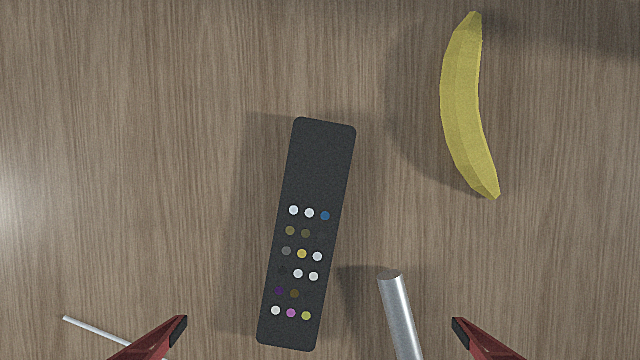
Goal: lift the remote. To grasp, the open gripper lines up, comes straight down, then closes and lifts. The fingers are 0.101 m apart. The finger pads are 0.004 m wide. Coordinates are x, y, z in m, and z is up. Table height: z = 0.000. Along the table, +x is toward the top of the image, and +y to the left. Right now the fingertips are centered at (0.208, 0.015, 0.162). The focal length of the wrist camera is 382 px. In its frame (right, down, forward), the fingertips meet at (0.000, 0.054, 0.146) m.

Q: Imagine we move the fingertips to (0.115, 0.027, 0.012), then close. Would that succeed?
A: No.

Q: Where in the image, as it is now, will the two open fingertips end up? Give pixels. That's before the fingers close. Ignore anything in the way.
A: (242, 341) and (368, 342)
